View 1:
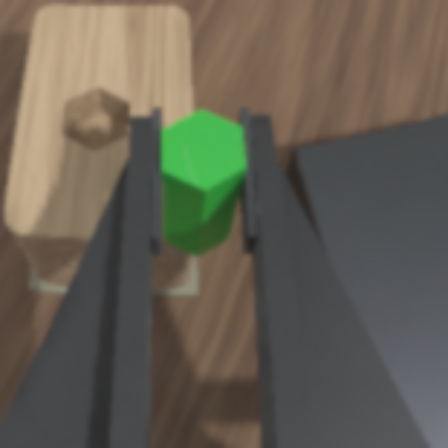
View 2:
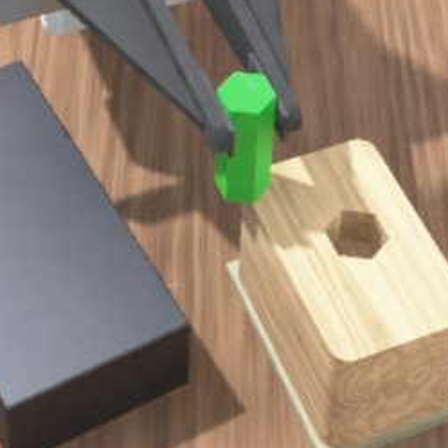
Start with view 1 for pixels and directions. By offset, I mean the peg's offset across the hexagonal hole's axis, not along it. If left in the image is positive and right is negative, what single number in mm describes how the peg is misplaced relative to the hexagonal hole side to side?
-18.3 mm

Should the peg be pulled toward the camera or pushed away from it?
pushed

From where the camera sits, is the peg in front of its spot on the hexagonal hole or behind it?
in front
